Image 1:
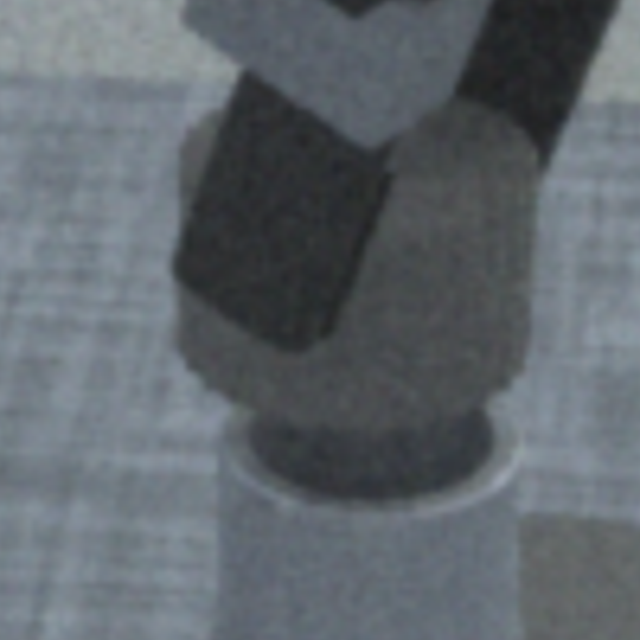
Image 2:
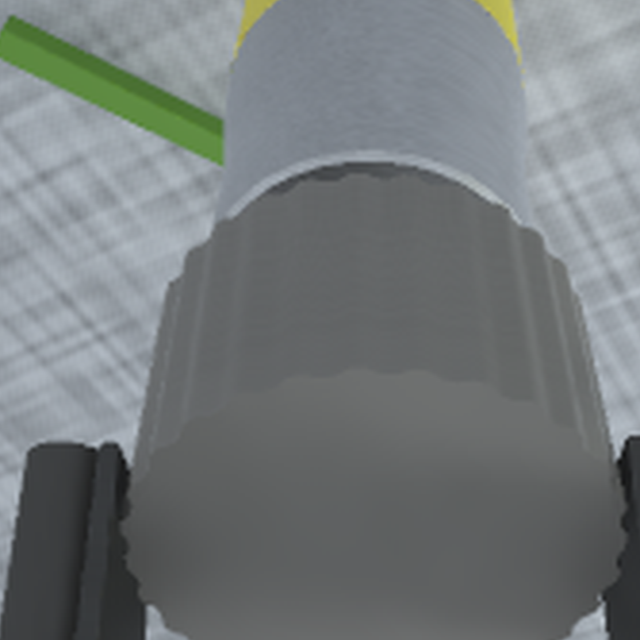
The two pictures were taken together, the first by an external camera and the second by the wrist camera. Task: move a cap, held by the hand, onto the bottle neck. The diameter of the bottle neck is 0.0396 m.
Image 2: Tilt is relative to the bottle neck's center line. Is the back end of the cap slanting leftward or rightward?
It slants rightward.

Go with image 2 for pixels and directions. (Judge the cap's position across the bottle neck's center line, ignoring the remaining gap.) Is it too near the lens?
Yes

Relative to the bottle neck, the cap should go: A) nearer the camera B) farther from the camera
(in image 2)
B

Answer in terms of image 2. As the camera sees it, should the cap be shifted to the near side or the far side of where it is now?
the far side
